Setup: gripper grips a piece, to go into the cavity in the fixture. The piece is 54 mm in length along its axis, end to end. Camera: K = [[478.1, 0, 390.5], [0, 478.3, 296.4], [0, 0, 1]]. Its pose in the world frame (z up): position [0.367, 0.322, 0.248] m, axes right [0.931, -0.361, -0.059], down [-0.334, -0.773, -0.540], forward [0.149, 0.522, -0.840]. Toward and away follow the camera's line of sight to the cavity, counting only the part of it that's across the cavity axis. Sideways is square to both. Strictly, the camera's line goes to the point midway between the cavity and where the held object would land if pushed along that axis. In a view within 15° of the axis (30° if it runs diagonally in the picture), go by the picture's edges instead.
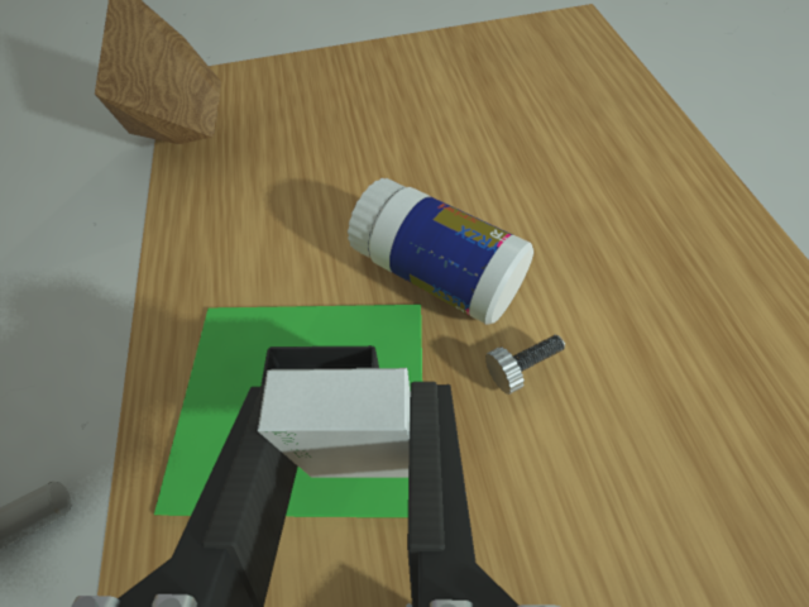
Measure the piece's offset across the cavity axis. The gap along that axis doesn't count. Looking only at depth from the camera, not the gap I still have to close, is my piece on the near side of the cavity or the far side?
It's on the near side.

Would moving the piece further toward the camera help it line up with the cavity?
No

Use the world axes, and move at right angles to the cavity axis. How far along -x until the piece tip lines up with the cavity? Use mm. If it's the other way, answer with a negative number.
6

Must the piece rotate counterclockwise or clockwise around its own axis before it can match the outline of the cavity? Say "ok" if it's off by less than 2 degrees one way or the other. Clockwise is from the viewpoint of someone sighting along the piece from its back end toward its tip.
ok

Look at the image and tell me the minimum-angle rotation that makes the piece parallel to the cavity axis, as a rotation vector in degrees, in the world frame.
[-1, 2, 0]

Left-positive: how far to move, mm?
3 mm

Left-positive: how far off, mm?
-3 mm

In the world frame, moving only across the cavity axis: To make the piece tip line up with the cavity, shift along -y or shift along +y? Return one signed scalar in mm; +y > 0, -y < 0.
36

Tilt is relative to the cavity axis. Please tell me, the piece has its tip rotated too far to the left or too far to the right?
Too far to the right.

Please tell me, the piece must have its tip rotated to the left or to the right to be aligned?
To the left.

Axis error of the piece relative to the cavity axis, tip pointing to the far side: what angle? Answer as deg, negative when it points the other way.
1.2

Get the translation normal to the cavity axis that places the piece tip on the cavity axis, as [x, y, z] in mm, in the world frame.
[-6.1, 35.7, 0.0]

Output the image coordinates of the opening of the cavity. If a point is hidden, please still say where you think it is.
(318, 374)

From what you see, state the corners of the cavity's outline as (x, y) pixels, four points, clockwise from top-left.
(269, 349), (372, 348), (370, 401), (260, 402)

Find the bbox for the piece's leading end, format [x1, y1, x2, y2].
[313, 433, 413, 476]

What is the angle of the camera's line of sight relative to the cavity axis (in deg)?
26.3 degrees

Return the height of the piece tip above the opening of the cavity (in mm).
7 mm

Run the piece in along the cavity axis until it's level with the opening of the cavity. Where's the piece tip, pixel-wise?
(366, 460)
